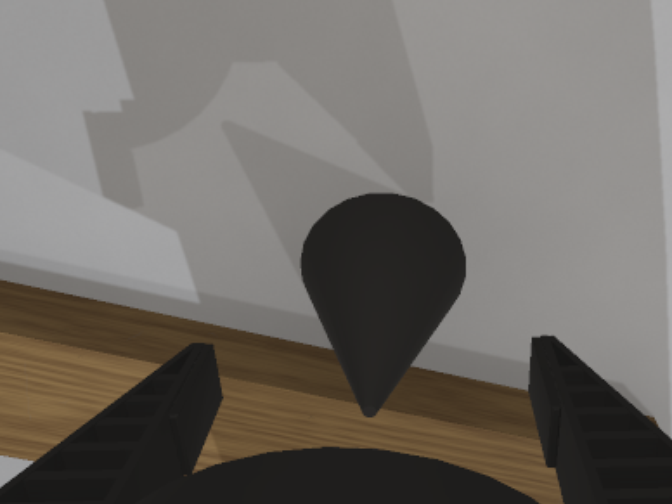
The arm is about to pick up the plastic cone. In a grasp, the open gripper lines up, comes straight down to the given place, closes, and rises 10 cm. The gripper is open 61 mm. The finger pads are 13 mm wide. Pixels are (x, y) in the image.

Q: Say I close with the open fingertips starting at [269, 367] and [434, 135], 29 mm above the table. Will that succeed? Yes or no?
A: No
